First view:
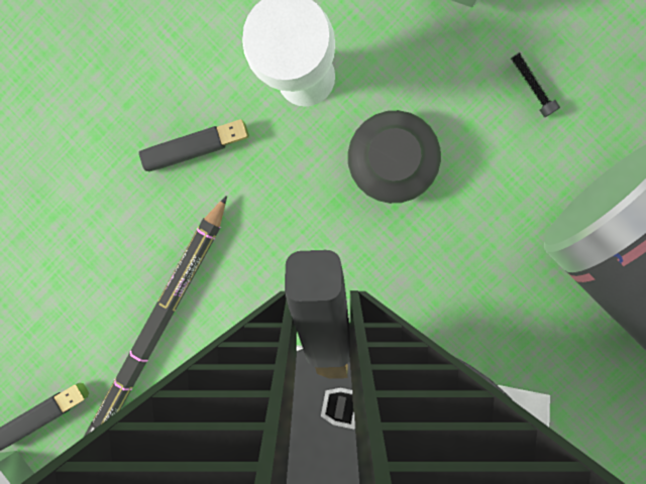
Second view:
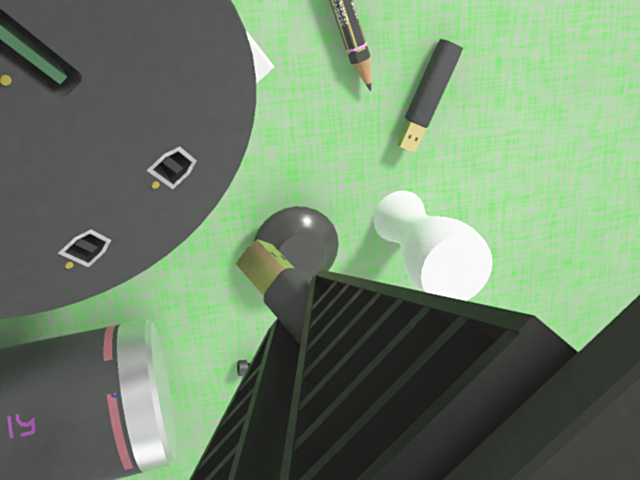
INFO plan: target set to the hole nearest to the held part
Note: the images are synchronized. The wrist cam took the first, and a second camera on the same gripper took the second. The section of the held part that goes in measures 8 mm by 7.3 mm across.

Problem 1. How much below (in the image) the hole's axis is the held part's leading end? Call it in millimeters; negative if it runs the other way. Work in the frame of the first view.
-2.0
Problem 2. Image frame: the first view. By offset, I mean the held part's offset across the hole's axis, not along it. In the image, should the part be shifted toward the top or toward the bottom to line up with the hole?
Toward the bottom
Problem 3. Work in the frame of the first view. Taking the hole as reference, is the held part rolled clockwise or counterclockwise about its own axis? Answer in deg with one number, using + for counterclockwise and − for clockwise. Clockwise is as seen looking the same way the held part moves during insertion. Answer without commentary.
11.4
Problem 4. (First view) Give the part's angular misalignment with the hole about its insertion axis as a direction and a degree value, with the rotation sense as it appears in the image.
anticlockwise 11.4 deg
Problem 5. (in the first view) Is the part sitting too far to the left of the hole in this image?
Yes
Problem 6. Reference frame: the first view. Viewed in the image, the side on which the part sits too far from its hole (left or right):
Left
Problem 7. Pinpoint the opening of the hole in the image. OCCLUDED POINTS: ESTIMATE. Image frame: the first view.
(340, 406)
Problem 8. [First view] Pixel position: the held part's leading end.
(332, 362)
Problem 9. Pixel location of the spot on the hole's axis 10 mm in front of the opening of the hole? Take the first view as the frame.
(341, 398)
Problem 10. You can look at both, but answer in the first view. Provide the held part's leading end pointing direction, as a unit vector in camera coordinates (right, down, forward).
[0.08, 0.48, 0.88]
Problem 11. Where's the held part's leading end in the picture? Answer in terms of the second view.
(255, 253)
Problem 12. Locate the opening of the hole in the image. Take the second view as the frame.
(174, 166)
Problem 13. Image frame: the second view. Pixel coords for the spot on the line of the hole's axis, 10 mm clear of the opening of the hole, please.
(190, 189)
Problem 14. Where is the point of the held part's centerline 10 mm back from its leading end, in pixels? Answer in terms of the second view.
(279, 280)
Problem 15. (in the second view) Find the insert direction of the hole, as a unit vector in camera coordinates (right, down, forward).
[-0.53, -0.65, 0.54]
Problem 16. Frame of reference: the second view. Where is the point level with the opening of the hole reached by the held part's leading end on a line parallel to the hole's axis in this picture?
(187, 159)
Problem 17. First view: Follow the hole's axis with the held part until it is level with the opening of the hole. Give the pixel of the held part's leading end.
(328, 399)
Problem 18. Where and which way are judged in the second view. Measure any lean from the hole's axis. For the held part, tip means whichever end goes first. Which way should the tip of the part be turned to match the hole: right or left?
Right
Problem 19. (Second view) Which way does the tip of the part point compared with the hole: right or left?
Left
